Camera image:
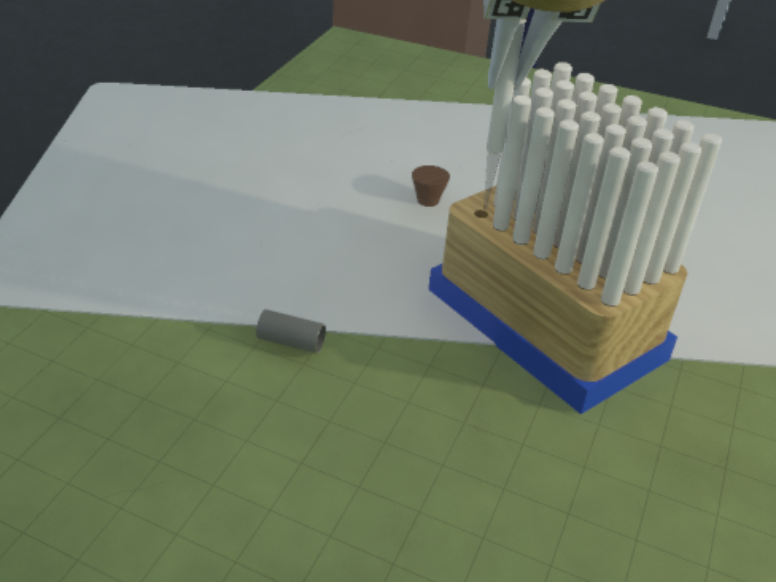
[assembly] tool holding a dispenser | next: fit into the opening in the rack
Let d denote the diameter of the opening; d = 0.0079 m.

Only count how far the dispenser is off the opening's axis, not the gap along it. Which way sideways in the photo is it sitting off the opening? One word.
right
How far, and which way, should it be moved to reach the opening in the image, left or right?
1.5 mm left
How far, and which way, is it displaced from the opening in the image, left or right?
1.5 mm right
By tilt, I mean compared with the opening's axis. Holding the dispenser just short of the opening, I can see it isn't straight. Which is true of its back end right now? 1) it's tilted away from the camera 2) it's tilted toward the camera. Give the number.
2
